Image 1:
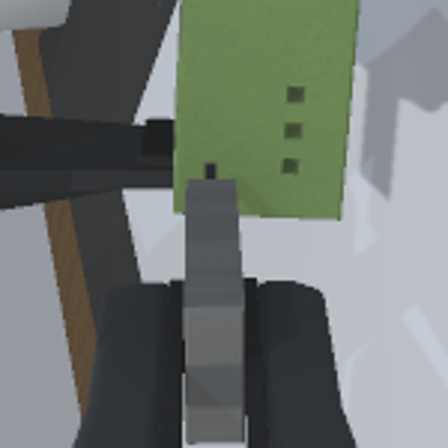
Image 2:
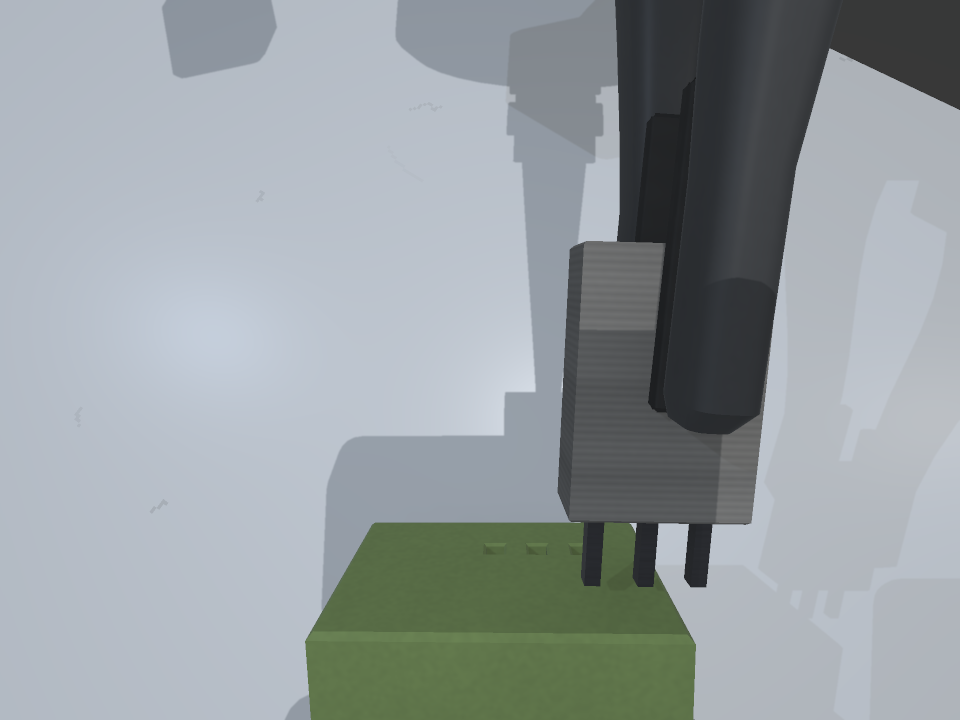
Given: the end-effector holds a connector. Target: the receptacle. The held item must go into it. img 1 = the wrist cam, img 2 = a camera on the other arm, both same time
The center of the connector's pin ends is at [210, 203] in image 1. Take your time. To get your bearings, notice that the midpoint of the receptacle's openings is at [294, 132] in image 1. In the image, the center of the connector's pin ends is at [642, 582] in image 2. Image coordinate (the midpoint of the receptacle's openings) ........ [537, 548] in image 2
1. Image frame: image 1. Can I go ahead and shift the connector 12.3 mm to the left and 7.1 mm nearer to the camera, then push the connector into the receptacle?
Not yet. That move goes the wrong way. Swing the connector's back end 2.6° nearer to the camera, pivoting on its tip. Turn it 3.7° clockwise, as seen from its back end. Shift the connector 12.3 mm to the right and 7.1 mm nearer to the camera. Then slide it straight in.
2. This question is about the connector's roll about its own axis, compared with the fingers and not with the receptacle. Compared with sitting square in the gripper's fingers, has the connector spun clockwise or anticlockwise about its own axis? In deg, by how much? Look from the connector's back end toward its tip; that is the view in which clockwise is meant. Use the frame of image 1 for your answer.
0.0°
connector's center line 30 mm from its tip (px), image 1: [214, 366]
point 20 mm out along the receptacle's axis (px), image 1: [313, 210]
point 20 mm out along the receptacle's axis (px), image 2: [536, 382]
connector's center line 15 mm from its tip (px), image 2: [654, 431]
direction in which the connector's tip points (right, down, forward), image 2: [-0.03, 0.99, 0.14]
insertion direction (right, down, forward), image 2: [0.02, 0.99, 0.13]
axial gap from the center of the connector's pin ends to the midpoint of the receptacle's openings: 2.3 mm
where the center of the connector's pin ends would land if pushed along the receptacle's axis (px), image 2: [642, 604]
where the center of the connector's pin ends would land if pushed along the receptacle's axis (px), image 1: [209, 194]
